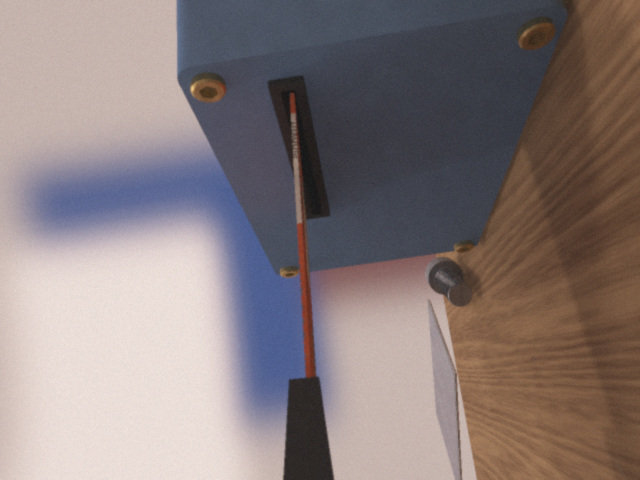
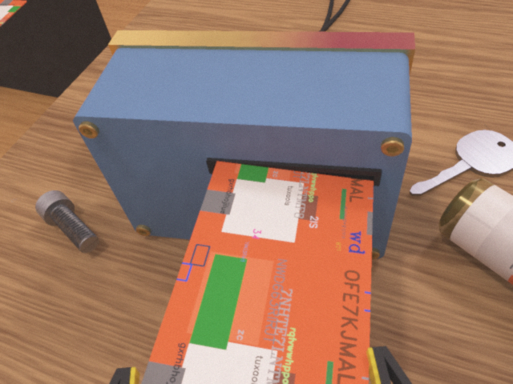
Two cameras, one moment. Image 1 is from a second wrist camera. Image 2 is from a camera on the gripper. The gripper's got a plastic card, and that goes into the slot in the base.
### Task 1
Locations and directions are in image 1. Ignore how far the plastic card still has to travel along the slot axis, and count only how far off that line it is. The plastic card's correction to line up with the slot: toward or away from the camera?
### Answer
Away
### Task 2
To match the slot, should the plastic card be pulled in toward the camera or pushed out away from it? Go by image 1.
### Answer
Pushed out
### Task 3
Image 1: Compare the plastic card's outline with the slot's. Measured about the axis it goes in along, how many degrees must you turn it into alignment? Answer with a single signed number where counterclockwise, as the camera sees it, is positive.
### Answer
+4.8 degrees
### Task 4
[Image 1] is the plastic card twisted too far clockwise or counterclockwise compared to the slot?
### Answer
clockwise
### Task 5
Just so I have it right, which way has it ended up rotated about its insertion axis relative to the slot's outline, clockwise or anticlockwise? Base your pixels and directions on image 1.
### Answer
Clockwise
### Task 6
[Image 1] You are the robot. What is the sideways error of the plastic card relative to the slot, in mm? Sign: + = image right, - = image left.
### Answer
-1.5 mm
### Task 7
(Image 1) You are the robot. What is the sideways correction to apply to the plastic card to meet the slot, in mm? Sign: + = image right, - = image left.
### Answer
+1.5 mm
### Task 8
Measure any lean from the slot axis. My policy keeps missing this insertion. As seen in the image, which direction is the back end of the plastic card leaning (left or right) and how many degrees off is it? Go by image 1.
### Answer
Left, 2.6 degrees
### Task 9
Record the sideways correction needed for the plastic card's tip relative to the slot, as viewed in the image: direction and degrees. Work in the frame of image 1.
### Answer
Left, 2.6°
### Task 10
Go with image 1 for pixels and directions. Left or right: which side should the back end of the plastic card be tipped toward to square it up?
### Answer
Right
